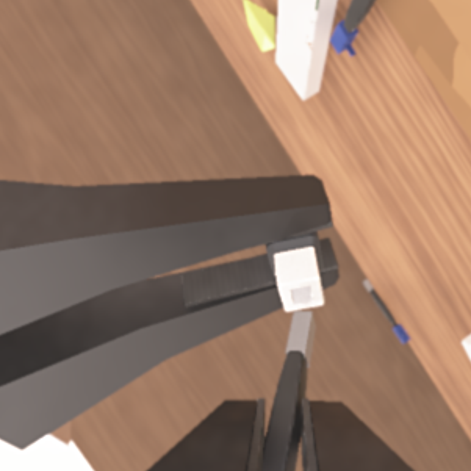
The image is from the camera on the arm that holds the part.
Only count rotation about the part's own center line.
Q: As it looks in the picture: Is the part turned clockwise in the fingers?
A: No

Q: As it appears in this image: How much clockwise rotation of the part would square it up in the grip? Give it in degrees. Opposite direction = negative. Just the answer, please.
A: 12
